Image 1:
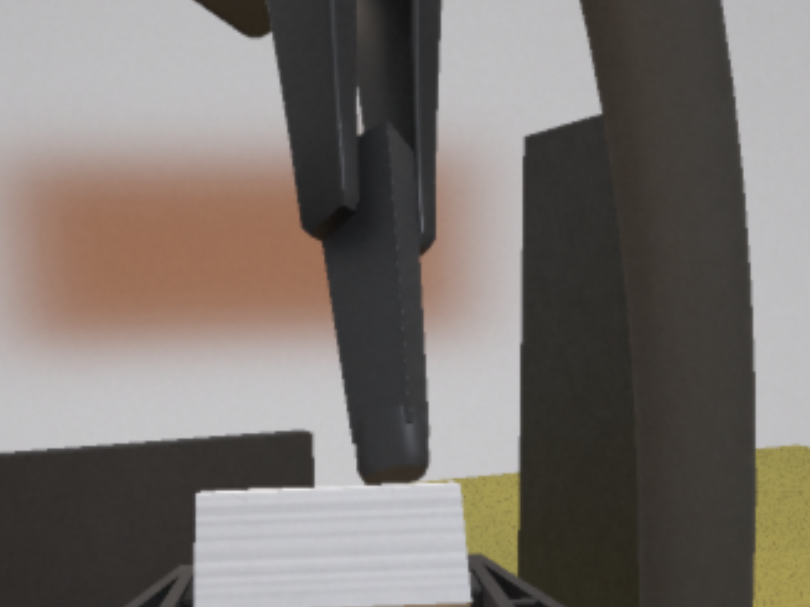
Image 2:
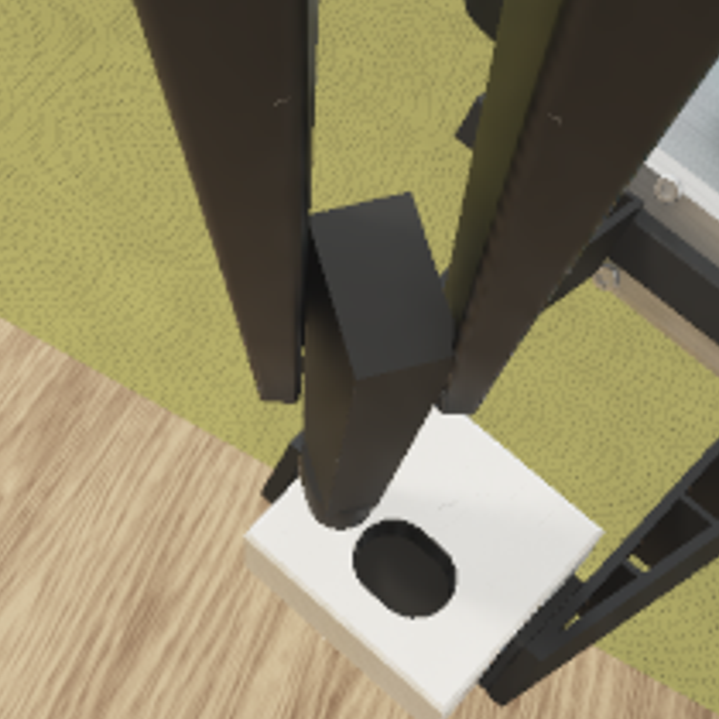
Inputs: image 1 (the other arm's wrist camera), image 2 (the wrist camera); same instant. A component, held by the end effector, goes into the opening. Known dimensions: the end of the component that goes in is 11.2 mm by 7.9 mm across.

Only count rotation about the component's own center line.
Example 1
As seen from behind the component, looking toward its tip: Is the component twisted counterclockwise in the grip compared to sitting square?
yes
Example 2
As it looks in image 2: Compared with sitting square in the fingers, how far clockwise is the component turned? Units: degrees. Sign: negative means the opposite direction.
-19
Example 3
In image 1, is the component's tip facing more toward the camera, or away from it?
toward
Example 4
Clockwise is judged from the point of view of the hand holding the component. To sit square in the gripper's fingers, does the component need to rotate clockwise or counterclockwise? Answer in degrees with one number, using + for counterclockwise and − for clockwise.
-19
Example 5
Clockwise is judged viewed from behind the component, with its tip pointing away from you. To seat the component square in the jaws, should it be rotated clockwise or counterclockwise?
clockwise
